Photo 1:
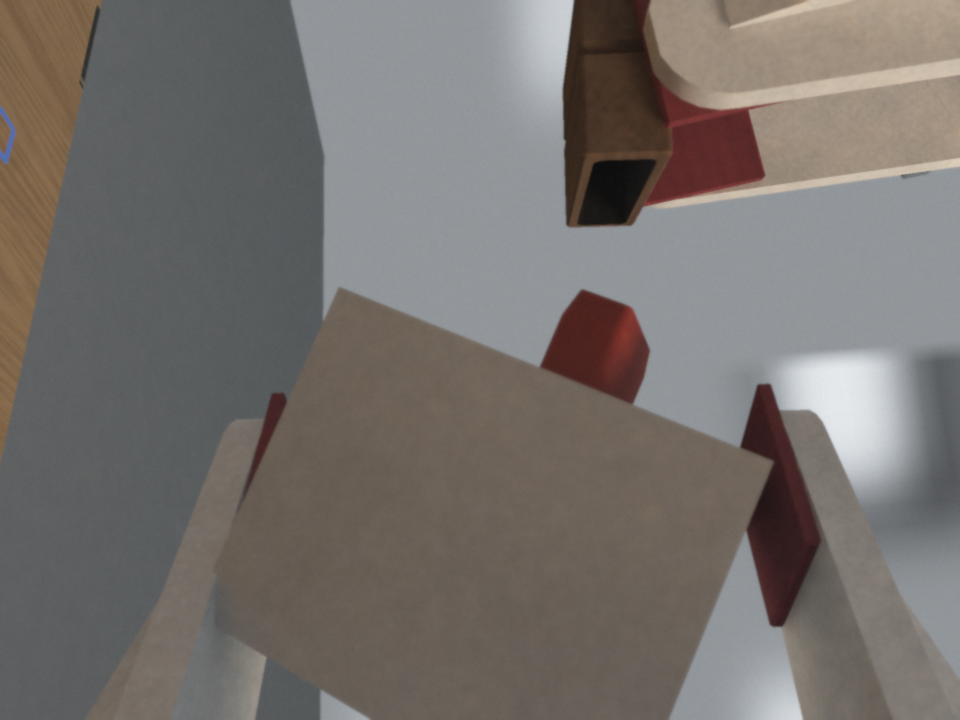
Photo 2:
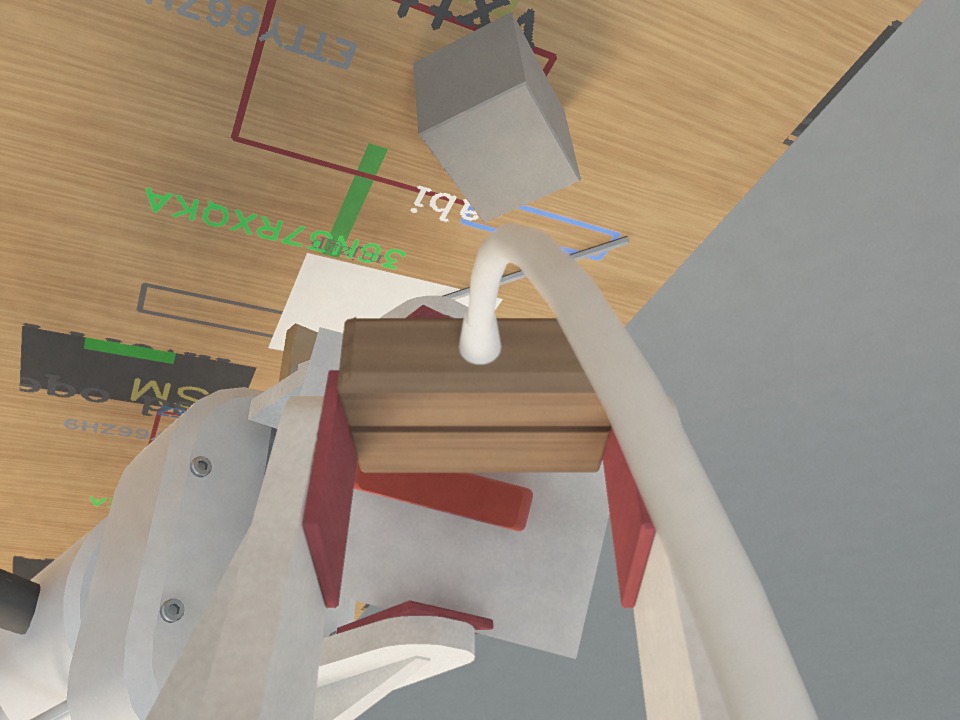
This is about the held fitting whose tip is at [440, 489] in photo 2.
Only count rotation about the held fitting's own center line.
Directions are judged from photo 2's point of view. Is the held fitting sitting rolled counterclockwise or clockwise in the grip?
clockwise

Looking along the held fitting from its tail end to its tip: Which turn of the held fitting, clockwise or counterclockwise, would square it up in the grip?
clockwise

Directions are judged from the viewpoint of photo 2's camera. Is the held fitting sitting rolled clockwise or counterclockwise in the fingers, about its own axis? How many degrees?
clockwise, 14°

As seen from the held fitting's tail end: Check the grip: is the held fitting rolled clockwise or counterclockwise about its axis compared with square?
counterclockwise
